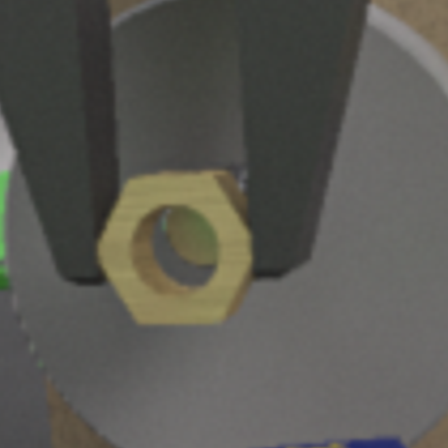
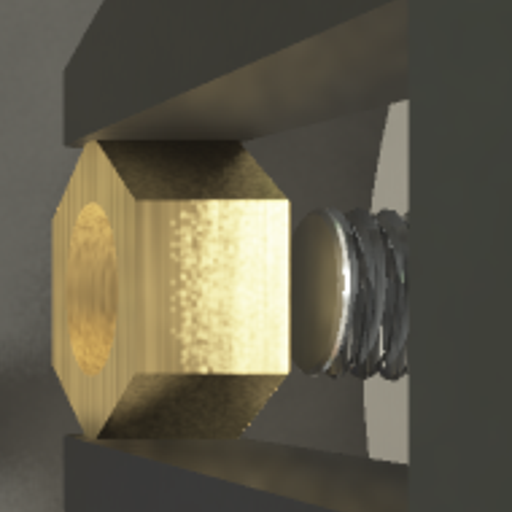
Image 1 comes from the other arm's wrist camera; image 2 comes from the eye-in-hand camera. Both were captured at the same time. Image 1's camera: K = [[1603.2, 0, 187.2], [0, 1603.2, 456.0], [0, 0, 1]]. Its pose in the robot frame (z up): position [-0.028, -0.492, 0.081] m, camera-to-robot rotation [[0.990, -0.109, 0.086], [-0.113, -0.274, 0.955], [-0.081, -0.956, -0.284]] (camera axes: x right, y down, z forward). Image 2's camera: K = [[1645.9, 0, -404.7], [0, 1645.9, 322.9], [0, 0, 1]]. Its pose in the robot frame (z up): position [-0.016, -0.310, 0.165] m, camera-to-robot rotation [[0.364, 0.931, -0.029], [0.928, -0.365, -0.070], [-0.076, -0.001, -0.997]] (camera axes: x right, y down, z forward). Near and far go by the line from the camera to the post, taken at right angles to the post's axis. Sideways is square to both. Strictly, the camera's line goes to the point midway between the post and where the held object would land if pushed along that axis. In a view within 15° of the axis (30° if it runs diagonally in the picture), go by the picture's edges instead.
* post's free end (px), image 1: (203, 226)
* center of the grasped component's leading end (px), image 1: (194, 243)
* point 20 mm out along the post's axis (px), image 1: (158, 251)
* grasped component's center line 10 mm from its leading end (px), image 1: (175, 250)
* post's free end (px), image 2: (308, 292)
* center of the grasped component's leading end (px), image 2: (235, 289)
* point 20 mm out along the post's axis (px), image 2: (14, 281)
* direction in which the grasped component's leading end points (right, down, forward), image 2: [1.00, 0.00, 0.00]
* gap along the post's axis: 4.4 mm
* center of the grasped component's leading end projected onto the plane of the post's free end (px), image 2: (299, 292)
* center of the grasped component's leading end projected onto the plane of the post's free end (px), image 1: (203, 237)
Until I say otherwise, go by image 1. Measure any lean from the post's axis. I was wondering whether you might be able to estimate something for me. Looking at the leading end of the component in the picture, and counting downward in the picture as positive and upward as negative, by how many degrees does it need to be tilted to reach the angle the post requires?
-3°
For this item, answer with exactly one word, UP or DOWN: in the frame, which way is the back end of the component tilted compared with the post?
UP
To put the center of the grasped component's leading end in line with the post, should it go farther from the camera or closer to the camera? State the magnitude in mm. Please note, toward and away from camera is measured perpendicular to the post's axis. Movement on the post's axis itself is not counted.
closer, 0.8 mm
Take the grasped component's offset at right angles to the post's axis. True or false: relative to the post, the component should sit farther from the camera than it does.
False
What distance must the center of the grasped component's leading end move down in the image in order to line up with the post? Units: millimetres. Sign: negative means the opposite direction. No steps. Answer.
-1.5
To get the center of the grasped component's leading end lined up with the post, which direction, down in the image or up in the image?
up
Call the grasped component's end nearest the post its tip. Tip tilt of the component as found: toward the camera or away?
As found, the tip is tilted 4° away from the camera.
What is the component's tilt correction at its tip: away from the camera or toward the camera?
The tip needs 4° toward the camera.
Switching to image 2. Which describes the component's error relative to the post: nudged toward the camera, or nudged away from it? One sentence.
It's nudged away from the camera.
